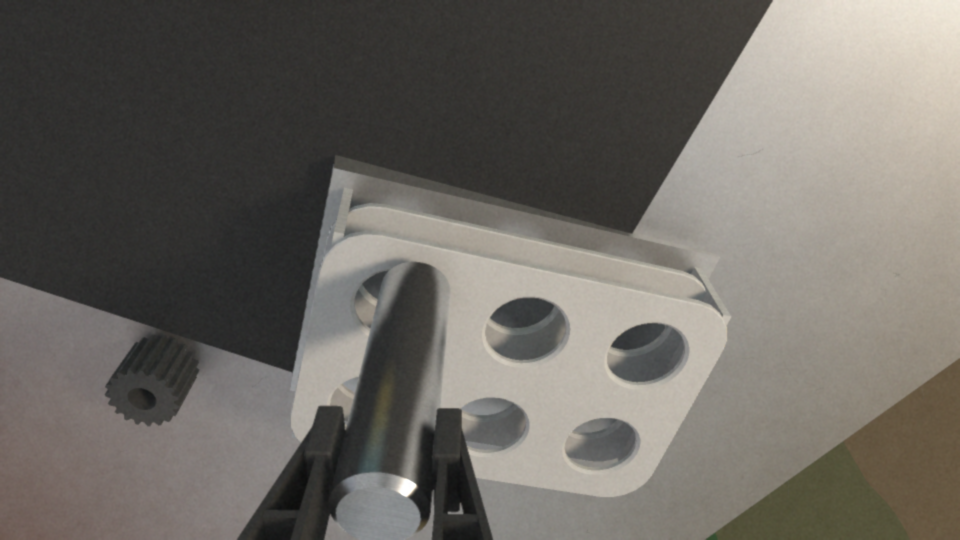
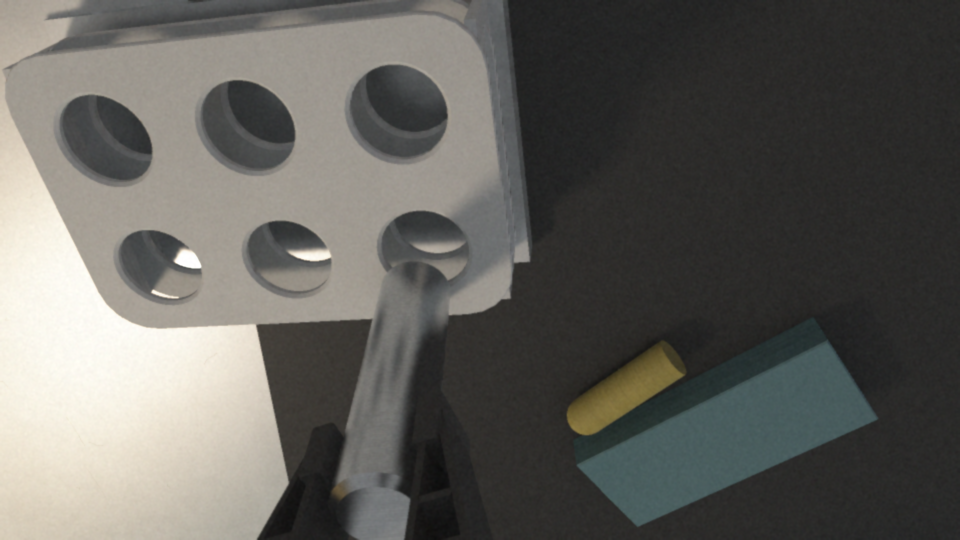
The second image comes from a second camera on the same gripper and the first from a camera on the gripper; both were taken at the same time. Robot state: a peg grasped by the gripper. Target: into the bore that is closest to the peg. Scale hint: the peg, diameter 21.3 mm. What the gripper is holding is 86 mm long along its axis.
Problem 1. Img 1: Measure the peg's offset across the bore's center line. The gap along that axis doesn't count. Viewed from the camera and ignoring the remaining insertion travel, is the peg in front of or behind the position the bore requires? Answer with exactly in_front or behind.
in_front

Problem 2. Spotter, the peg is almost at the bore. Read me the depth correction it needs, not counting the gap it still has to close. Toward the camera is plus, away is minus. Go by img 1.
-9.8 mm

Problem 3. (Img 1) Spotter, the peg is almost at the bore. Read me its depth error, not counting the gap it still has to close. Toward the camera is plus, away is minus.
+9.8 mm

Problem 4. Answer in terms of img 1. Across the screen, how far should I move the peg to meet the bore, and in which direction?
5.8 mm to the left

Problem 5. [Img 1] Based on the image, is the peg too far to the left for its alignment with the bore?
No

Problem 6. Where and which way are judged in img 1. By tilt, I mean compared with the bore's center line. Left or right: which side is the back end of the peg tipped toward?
Left

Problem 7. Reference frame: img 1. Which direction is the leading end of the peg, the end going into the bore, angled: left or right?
right
